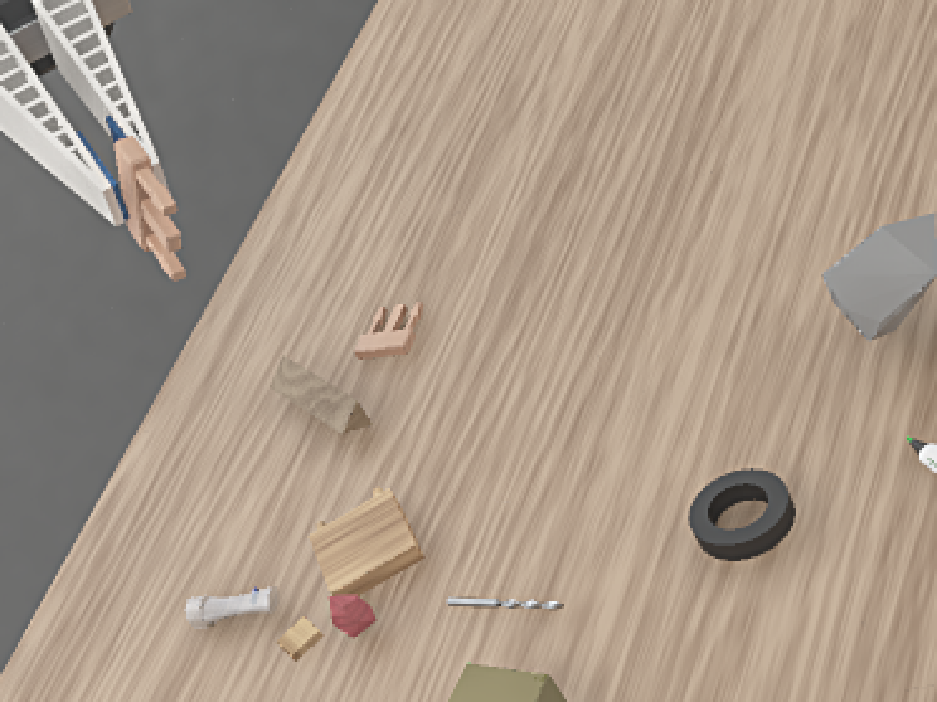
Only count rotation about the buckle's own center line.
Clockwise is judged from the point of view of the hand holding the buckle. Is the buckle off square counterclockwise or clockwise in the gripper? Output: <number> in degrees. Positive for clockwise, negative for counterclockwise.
-10
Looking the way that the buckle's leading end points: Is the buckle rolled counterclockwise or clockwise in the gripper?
Counterclockwise
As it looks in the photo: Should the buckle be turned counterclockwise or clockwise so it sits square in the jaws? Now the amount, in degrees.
Counterclockwise, 10 degrees
